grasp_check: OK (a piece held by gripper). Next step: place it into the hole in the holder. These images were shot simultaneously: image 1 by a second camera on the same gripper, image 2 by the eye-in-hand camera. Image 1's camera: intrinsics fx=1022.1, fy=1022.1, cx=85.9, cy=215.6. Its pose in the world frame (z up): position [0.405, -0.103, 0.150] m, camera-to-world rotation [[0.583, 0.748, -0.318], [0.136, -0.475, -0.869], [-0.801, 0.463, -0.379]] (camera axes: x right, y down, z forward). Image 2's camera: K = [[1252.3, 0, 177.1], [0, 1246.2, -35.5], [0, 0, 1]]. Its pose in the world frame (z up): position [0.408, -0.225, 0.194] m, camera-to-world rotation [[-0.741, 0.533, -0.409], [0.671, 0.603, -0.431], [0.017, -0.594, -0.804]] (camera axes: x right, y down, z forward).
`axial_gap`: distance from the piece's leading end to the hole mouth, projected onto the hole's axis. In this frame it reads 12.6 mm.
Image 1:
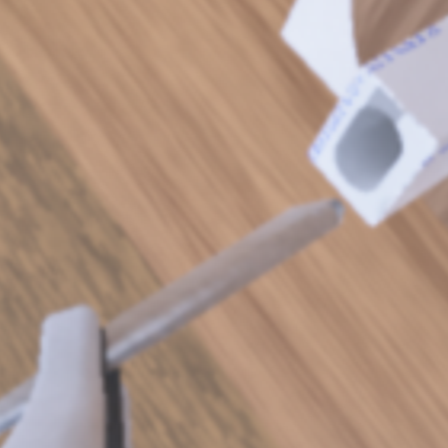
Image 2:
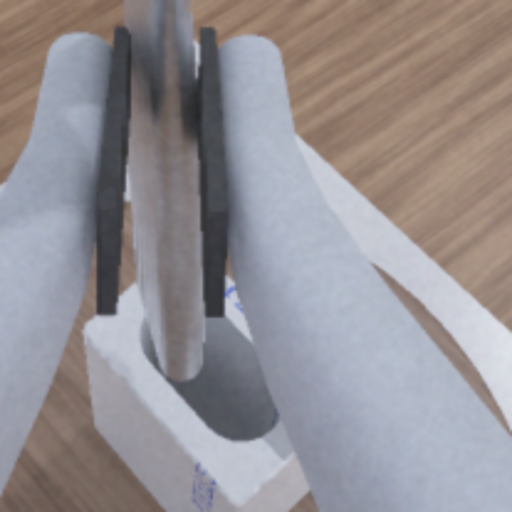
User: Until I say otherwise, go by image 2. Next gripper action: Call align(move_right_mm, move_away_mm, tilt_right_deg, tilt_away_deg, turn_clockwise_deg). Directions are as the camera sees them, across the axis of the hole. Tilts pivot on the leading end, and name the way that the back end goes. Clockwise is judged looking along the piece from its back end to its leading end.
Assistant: align(5.9, 0.6, 2, -3, -26)
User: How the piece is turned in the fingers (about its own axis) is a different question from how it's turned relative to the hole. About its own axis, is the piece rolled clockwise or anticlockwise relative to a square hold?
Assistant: anticlockwise
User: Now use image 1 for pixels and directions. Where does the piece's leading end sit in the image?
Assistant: x=329, y=207
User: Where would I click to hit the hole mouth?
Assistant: x=366, y=150
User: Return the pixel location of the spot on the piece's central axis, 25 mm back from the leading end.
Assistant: x=228, y=271
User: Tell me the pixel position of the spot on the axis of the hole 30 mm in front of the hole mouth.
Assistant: x=252, y=222
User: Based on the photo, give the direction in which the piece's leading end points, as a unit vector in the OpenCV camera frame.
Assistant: [0.82, -0.48, 0.32]
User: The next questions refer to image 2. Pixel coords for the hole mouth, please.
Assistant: x=211, y=364
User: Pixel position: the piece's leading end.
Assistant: x=169, y=331
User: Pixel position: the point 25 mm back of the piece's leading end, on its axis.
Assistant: x=166, y=240
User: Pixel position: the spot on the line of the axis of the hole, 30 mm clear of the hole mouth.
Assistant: x=222, y=277
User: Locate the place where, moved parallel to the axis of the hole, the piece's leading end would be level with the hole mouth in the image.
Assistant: x=168, y=365
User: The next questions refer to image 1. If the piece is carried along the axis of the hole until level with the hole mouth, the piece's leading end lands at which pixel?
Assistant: x=374, y=177
